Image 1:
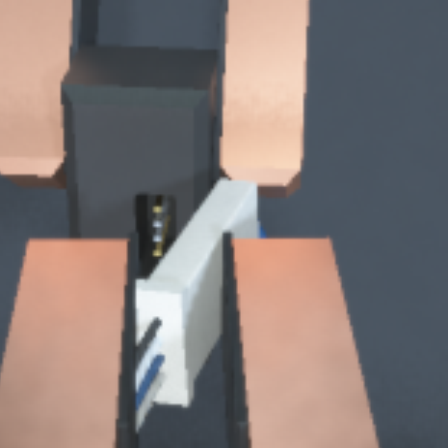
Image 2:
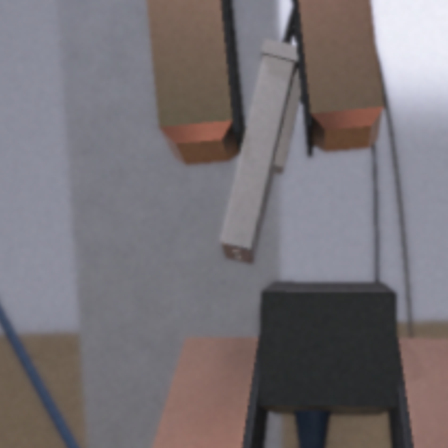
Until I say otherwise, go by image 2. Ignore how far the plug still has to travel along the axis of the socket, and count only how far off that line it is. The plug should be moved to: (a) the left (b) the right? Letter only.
b
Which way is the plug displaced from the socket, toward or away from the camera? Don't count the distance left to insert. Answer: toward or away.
toward
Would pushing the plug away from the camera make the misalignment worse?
No
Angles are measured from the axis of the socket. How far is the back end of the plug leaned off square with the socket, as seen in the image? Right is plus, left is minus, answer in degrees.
12°
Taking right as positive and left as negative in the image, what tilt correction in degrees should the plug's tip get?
12°
